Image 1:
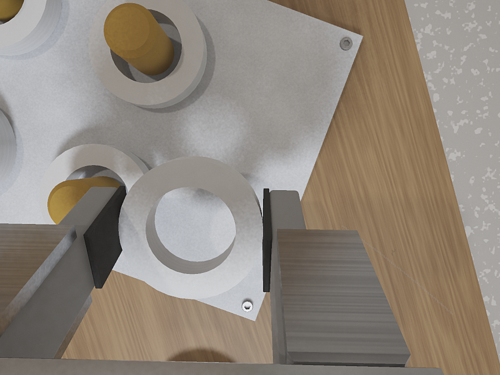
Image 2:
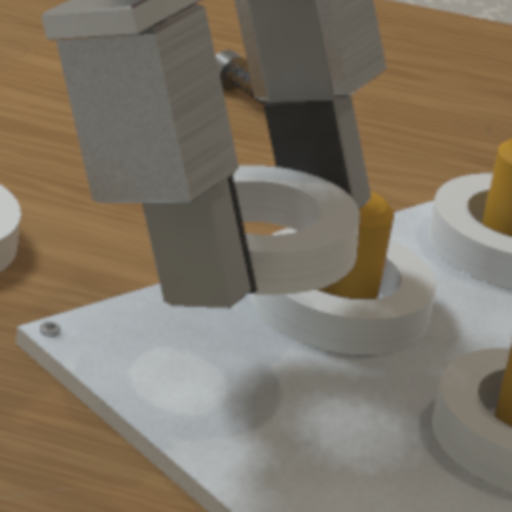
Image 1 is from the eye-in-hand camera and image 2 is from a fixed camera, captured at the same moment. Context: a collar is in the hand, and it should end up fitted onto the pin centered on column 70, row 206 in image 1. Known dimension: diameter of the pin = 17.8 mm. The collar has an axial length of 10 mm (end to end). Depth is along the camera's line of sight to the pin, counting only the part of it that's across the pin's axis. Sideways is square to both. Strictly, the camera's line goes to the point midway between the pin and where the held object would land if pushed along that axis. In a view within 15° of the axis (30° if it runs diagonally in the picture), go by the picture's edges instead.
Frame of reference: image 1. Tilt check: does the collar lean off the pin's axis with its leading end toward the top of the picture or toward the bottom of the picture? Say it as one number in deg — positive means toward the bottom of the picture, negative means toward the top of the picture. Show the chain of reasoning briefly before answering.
Leading end at [196, 222]
10 mm back along its center line: [190, 231]
If it were straight, that would be at [190, 227]
The difference has a component of 2.9 px toward the bottom of the picture
At about 3.3 px/mm, that's 2.9 / 3.3 = 0.9 mm
Its rear end leans asin(0.9 / 10) = 5° that way, so its leading end points toward the top of the picture
So: -5
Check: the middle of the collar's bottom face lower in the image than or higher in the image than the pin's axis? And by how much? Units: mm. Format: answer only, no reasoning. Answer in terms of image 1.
22.2 mm lower
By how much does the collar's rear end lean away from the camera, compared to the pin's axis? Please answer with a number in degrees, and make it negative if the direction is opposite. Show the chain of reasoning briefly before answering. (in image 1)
Leading end at [196, 222]
10 mm back along its center line: [190, 231]
If it were straight, that would be at [190, 227]
The difference has a component of 1.3 px further from the camera
At about 3.28 px/mm, that's 1.3 / 3.28 = 0.4 mm
Its rear end leans asin(0.4 / 10) = 2° that way, so its leading end points nearer to the camera
So: 2
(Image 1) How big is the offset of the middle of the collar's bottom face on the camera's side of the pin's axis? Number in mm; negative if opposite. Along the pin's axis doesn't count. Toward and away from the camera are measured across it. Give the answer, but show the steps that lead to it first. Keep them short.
Image 1: leading end at [196, 222], pin at [70, 206]
Image 2: leading end at [257, 248], pin at [358, 201]
Let g be the gap along the axis, d the offset away from image 1's camera, and s the offset downward in image 1
s ≈ 22.2 mm
In image 1 it looks -34.4 mm out along the axis: 0.46 g + 0.87 d - 0.15 s = -34.4
In image 2 it looks -14.9 mm out along the axis: 0.88 g + 0.47 d - 0.03 s = -14.9
Solving: g = 4.0 mm, d = -37.8 mm
So: 37.8
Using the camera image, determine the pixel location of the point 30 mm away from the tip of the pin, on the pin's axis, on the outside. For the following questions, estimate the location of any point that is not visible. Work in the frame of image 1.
[12, 221]
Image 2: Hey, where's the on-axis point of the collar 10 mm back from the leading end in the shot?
[259, 208]
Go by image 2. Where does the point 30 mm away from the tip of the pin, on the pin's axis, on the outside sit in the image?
[379, 89]
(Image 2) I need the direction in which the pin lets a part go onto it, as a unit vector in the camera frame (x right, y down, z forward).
[-0.07, 0.90, 0.43]
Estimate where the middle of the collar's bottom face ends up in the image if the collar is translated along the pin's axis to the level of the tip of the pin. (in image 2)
[254, 262]
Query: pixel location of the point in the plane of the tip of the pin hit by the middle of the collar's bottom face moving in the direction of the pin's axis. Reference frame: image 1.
[197, 220]
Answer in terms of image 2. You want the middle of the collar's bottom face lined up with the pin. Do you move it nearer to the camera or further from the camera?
further
